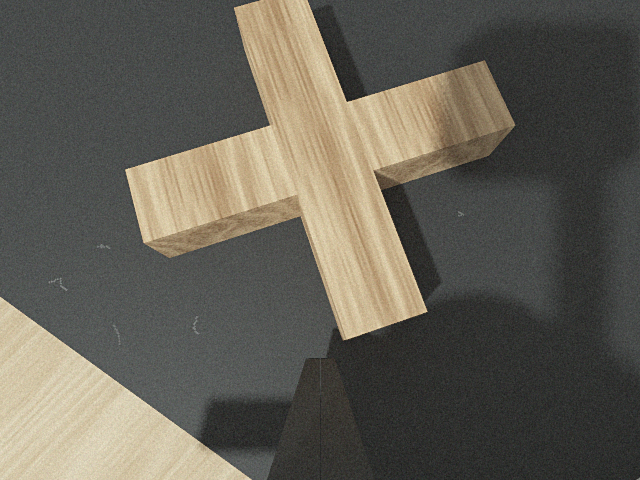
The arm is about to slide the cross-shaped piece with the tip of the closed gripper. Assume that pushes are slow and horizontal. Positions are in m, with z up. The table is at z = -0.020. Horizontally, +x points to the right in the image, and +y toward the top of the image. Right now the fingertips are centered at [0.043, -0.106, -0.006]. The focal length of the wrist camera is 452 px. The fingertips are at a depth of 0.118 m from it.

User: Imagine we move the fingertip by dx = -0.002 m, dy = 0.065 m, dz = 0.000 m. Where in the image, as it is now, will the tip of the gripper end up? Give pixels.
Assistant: [313, 137]

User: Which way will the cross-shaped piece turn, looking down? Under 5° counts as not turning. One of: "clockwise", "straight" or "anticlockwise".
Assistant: straight
